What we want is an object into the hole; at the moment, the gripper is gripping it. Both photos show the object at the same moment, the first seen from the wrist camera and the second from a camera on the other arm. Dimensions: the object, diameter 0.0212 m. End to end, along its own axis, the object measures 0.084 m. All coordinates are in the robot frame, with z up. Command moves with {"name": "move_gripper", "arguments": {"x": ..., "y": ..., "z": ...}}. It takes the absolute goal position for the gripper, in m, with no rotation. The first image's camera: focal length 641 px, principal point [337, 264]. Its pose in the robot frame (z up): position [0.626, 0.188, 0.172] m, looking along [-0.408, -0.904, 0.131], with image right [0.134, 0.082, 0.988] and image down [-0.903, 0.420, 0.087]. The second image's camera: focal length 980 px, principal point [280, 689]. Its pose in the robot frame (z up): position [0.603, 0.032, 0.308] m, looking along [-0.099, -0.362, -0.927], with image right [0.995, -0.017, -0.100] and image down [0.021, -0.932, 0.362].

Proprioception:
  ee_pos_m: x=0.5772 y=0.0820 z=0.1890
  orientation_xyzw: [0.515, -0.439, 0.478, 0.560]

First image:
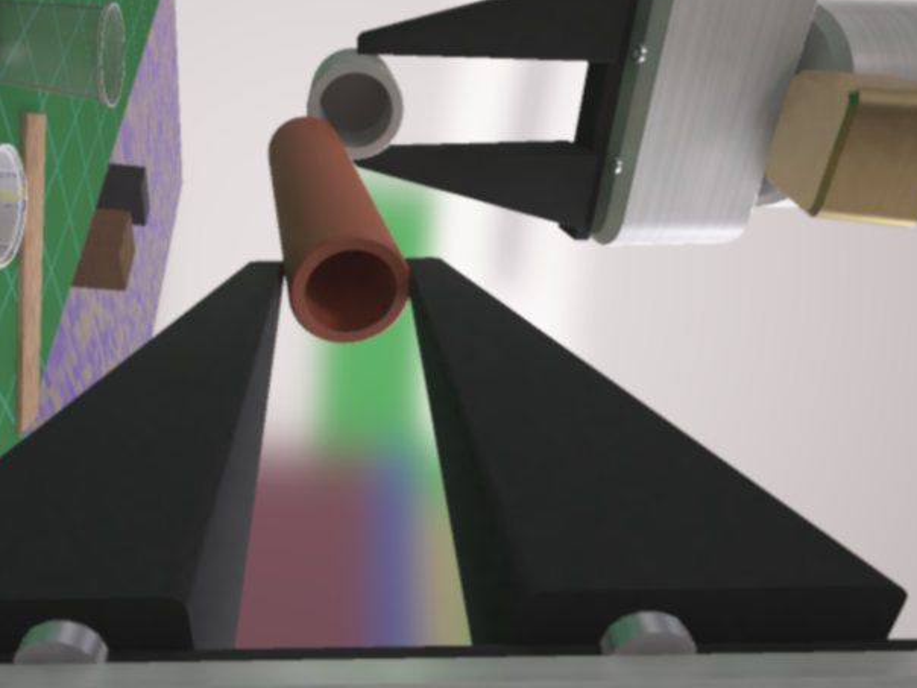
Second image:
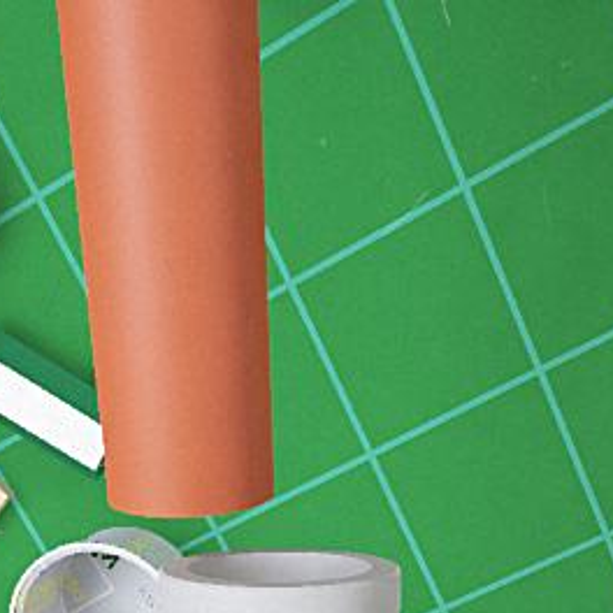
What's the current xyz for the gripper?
x=0.5772 y=0.0820 z=0.1890
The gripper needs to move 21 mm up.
{"name": "move_gripper", "arguments": {"x": 0.5772, "y": 0.0820, "z": 0.2100}}
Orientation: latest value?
[0.515, -0.439, 0.478, 0.560]
